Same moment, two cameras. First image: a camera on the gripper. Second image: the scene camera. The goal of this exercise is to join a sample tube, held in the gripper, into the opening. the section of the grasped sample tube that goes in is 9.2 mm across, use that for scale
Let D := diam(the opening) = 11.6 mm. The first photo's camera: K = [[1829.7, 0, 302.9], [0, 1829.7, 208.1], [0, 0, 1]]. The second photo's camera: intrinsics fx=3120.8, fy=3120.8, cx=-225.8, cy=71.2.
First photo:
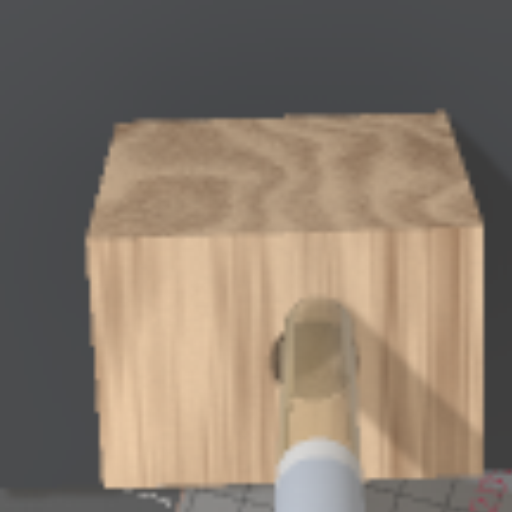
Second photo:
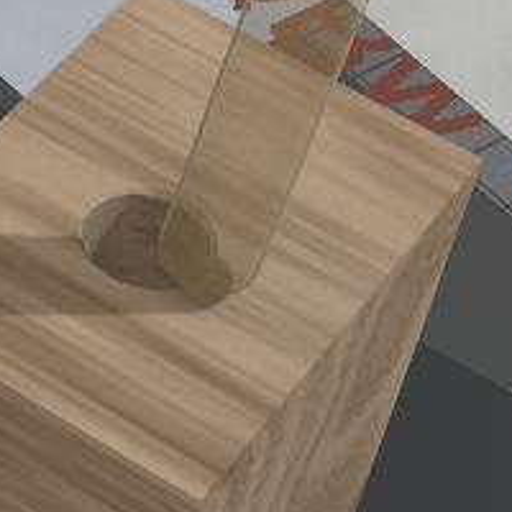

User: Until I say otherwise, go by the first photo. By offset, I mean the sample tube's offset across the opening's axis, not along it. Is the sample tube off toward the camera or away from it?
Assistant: toward
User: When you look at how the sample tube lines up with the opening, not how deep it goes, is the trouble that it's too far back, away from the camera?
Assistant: No
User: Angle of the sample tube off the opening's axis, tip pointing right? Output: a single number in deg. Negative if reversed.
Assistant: 1
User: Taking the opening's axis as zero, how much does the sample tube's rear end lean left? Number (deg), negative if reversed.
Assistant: 1
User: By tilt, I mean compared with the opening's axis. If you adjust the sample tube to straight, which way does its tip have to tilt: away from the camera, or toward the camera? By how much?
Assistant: Toward the camera, 3 degrees
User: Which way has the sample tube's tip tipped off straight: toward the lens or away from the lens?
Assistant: Away from the lens, by 3°.
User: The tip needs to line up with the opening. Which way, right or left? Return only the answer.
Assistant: left
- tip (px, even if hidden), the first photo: (318, 326)
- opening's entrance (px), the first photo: (314, 362)
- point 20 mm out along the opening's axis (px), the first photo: (319, 428)
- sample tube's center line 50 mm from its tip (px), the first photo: (319, 484)
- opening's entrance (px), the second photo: (147, 237)
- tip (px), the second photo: (206, 260)
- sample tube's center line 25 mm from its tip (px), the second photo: (284, 57)
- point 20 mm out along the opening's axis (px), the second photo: (190, 74)
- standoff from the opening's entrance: 1.8 mm
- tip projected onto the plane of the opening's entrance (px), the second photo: (202, 274)
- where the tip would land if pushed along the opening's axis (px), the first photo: (318, 321)
